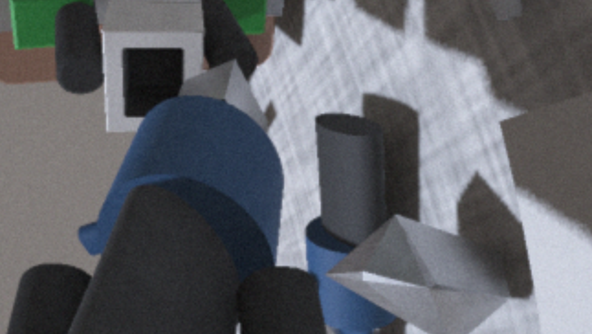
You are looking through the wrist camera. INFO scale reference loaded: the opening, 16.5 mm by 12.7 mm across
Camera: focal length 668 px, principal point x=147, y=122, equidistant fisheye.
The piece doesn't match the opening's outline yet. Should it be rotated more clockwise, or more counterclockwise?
It should be rotated more clockwise.
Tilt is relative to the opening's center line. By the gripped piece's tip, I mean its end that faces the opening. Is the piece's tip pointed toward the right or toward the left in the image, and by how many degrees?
Toward the right, 11°
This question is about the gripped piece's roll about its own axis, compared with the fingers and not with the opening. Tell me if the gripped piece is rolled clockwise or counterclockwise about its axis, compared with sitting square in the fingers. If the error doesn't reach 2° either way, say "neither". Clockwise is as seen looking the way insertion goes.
counterclockwise
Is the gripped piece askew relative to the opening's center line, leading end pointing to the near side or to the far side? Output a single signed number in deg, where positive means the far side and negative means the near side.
3
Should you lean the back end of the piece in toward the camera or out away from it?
away
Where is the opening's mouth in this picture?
x=153, y=83
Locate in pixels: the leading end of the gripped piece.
x=227, y=99
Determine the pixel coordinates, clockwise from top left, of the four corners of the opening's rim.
x=121, y=47, x=184, y=48, x=182, y=117, x=123, y=117
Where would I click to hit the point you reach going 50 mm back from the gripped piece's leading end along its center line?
x=183, y=265
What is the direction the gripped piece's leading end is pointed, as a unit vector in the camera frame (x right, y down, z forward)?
[0.22, -0.49, 0.84]
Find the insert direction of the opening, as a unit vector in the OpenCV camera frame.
[0.03, -0.53, 0.85]
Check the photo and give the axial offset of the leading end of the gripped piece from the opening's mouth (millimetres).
6.4 mm
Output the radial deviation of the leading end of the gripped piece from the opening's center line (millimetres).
15.0 mm
